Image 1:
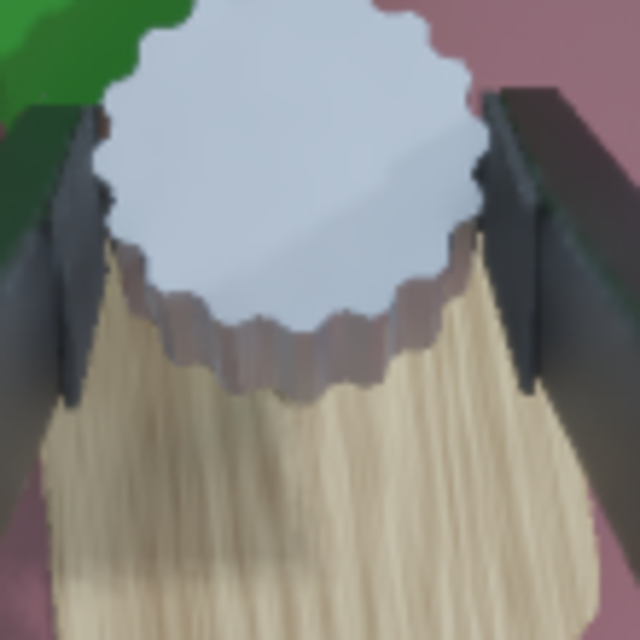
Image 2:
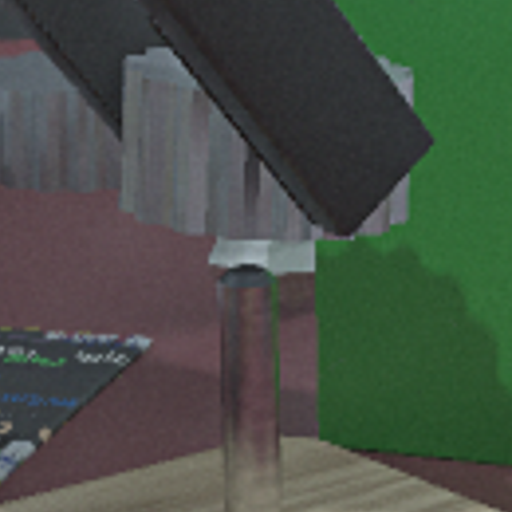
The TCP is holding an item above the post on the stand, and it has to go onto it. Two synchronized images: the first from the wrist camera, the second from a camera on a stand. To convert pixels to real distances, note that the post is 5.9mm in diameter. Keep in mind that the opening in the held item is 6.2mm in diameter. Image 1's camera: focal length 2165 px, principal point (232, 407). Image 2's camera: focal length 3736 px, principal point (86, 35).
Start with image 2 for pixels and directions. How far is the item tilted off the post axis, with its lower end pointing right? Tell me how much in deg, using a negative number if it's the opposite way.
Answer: -4
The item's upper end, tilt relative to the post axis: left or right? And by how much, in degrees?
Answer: 4° right
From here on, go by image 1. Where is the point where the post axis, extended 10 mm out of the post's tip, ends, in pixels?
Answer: (295, 238)
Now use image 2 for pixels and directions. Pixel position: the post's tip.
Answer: (247, 269)
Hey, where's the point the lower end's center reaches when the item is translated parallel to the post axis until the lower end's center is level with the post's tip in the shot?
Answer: (263, 265)
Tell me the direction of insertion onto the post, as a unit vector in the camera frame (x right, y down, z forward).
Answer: [0.03, 0.98, 0.22]
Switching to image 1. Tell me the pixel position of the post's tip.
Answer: (296, 281)
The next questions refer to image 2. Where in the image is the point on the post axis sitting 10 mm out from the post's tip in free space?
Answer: (245, 173)
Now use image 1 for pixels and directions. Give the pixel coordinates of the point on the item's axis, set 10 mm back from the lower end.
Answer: (291, 176)
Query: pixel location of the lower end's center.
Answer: (293, 232)
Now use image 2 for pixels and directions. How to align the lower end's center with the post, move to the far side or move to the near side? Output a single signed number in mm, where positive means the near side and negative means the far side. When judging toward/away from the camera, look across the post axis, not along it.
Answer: 1.1
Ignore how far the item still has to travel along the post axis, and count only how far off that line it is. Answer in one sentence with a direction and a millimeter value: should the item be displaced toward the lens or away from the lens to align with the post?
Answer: It should be displaced 1.1 mm toward the lens.
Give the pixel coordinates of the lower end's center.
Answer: (262, 208)
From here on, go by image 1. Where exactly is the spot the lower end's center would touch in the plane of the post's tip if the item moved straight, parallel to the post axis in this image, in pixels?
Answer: (294, 258)
